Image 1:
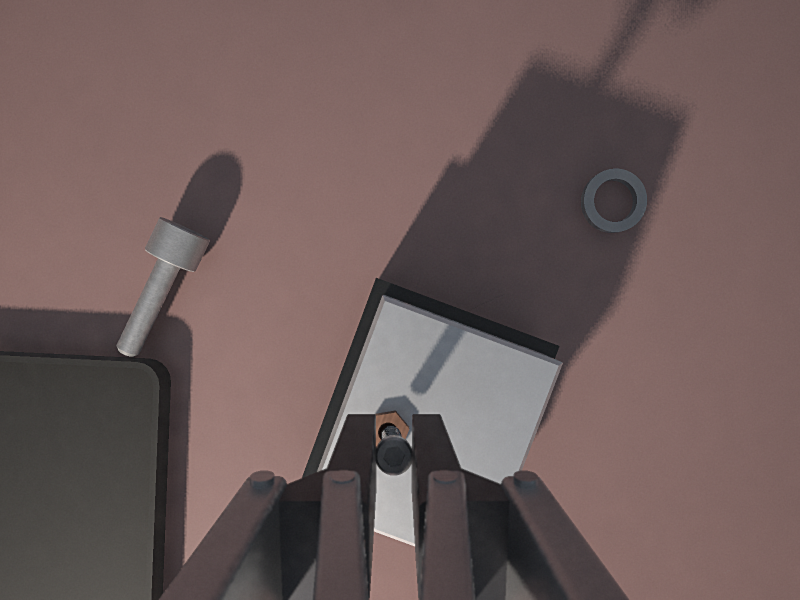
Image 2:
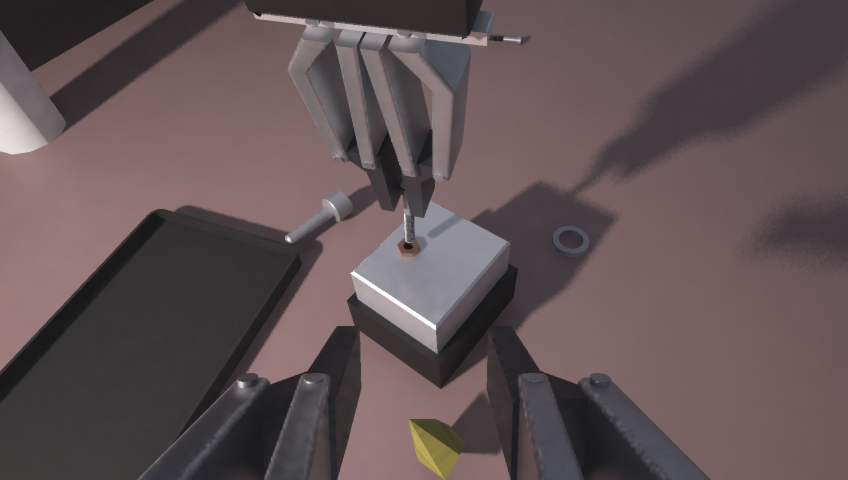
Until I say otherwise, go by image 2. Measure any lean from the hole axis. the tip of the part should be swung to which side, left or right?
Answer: right
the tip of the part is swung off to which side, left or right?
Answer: left
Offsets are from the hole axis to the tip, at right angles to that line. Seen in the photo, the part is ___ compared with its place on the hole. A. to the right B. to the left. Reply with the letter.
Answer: A
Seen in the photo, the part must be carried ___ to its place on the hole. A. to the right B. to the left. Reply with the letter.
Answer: B
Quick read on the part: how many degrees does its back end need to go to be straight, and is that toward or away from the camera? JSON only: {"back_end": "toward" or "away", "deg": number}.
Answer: {"back_end": "toward", "deg": 5}
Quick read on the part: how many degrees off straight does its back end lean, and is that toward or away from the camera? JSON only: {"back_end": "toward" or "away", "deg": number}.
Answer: {"back_end": "away", "deg": 5}
